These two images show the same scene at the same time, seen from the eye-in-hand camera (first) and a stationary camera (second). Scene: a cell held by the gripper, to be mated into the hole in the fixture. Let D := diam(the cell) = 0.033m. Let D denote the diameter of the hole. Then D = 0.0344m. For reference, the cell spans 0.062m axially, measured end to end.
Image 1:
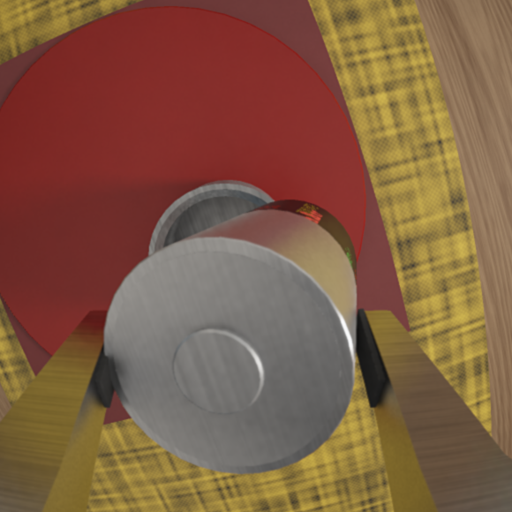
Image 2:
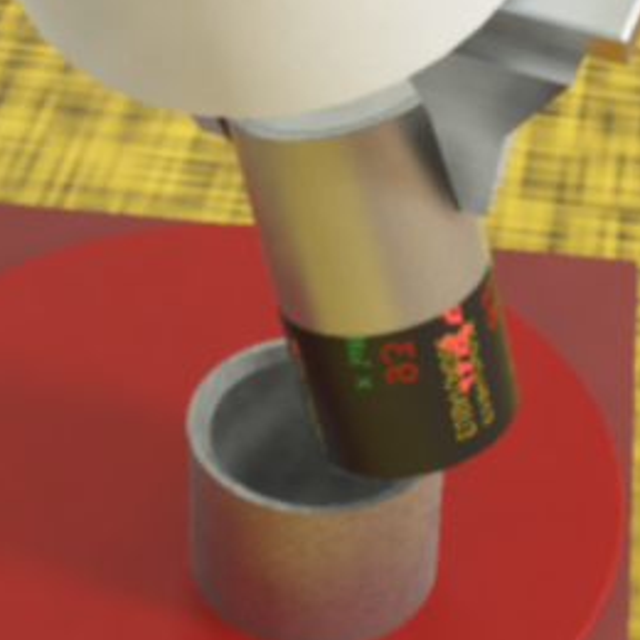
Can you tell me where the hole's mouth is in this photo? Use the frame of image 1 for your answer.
(224, 261)
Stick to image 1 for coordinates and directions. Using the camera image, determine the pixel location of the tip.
(290, 265)
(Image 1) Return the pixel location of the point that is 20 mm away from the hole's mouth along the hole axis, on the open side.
(221, 279)
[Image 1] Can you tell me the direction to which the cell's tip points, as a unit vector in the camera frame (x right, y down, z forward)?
[0.25, -0.16, 0.96]
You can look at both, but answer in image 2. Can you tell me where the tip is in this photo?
(414, 412)
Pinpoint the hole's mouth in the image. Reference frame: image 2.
(315, 421)
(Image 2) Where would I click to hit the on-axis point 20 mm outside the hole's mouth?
(317, 326)
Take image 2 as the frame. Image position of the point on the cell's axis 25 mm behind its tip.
(383, 281)
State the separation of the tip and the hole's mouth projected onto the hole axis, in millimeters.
8
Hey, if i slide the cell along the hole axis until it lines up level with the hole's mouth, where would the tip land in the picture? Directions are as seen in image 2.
(412, 451)
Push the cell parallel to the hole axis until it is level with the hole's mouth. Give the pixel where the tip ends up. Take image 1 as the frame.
(286, 258)
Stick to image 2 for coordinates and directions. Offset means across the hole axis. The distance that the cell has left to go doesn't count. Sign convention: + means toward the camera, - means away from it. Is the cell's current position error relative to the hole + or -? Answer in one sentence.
The error is +.
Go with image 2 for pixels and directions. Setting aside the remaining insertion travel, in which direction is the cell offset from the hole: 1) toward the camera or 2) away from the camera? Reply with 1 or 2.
1
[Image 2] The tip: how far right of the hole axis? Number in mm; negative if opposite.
15
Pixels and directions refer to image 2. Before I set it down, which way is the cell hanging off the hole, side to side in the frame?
Right
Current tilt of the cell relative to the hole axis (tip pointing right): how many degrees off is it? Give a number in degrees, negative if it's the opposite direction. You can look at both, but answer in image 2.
13
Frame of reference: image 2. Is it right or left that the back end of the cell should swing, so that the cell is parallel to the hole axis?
Right
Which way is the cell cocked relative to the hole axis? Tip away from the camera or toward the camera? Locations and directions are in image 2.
Toward
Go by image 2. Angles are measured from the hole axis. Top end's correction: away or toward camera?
toward
